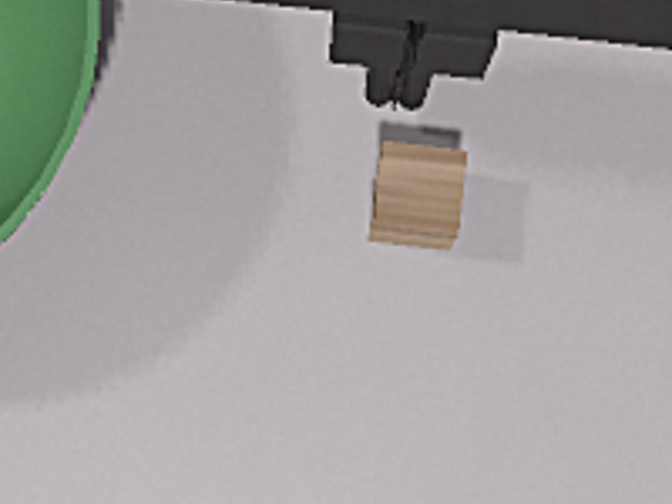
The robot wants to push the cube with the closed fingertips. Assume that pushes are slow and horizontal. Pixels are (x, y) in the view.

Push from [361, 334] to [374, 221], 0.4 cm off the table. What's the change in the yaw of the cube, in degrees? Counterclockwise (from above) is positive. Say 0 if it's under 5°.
-35
